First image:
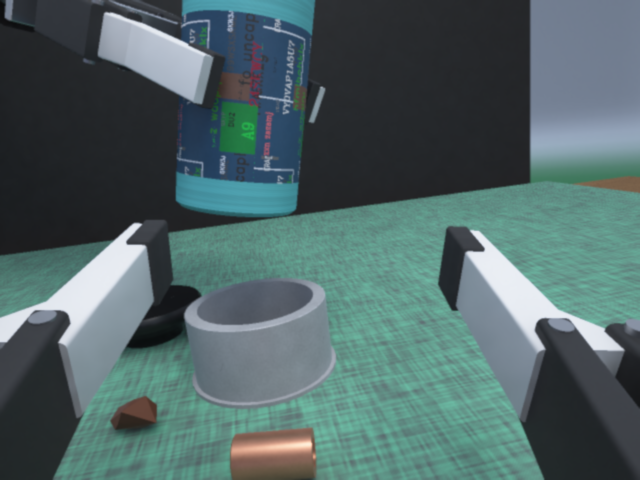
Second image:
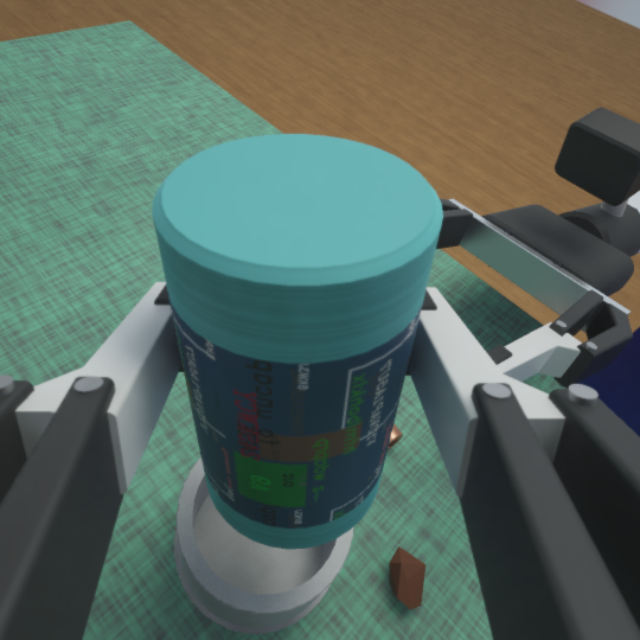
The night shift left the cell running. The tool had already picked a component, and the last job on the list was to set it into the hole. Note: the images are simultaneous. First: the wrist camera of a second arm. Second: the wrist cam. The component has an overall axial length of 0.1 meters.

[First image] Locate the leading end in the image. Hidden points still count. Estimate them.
[237, 206]
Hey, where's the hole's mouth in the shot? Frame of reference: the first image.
[255, 300]
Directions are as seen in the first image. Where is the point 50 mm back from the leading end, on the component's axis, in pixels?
[243, 99]
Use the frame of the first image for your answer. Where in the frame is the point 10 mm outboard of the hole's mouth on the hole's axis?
[253, 282]
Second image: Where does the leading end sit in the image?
[293, 462]
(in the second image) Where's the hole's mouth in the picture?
[268, 509]
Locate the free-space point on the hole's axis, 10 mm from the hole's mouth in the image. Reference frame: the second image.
[270, 501]
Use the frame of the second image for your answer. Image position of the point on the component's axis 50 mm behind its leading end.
[295, 358]
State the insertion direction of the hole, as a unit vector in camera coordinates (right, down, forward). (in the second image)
[-0.17, 0.64, 0.75]
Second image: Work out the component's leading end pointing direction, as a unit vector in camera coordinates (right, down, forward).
[-0.03, 0.76, 0.65]
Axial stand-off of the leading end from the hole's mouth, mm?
49.3 mm
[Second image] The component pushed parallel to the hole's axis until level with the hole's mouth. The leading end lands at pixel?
[275, 510]
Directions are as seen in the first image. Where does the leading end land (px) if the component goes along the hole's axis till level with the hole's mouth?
[251, 302]
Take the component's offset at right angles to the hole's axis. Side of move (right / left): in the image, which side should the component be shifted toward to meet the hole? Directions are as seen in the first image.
Right
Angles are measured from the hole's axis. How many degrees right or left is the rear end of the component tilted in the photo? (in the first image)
12.0° right.
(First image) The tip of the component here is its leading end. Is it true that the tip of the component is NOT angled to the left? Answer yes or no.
no
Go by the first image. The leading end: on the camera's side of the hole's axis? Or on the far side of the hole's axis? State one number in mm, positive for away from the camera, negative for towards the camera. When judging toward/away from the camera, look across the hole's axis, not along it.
-2.1
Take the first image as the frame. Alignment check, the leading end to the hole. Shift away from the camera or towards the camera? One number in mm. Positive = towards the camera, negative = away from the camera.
-2.1
